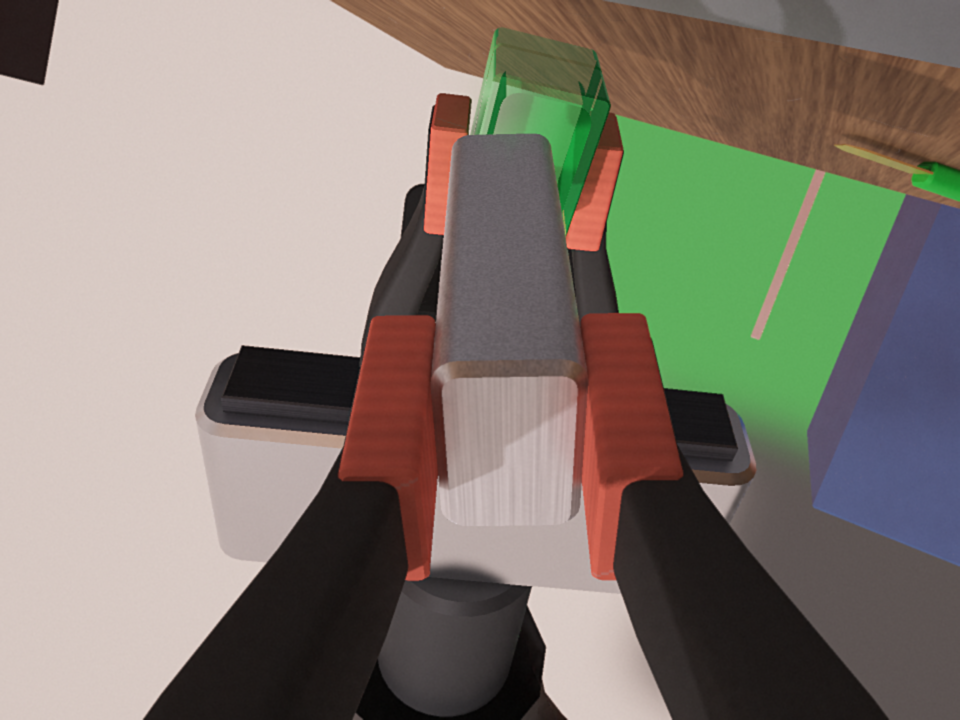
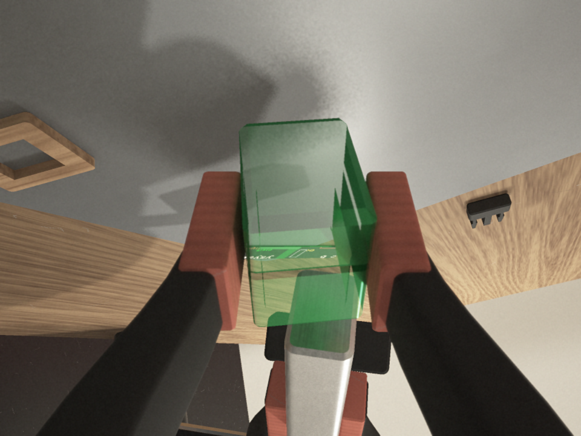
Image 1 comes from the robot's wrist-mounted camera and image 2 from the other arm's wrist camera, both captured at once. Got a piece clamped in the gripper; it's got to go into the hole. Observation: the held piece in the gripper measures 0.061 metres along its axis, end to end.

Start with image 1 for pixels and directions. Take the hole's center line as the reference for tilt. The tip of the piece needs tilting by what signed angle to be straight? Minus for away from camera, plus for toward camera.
+1.8°
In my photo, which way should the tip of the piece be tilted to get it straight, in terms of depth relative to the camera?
Toward the camera
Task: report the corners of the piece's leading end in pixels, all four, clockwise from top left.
(458, 139), (543, 137), (541, 257), (464, 258)
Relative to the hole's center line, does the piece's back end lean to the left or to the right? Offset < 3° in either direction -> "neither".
neither
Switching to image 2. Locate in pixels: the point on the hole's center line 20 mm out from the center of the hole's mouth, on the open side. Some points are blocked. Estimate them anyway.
(300, 319)
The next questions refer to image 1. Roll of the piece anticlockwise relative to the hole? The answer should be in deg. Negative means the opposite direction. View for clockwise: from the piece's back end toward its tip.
14.8
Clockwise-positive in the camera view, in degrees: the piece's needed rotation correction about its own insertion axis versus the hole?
14.8°
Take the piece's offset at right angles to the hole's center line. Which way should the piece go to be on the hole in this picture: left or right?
right
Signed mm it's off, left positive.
5.4 mm
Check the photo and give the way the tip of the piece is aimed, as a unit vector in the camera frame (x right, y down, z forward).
[0.01, -0.60, 0.80]
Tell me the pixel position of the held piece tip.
(502, 201)
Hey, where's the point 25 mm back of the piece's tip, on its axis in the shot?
(504, 280)
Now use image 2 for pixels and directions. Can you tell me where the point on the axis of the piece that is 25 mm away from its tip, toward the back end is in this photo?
(319, 360)
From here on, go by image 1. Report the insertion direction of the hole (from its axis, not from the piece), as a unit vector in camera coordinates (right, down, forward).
[0.02, -0.63, 0.78]
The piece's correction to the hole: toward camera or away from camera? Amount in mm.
Away from camera, 1.4 mm.
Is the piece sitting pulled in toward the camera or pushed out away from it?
Pulled in toward the camera, 1.4 mm.
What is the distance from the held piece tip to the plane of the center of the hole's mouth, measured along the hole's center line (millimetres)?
16.3
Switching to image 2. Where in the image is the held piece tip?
(323, 308)
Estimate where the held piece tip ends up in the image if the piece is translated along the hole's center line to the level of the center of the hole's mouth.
(326, 264)
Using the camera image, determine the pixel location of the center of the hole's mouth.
(300, 265)
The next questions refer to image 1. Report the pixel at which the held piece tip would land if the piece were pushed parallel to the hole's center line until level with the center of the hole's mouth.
(502, 158)
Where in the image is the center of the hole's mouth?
(532, 164)
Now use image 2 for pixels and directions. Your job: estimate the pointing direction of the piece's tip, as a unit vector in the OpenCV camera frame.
[0.00, -0.69, -0.72]
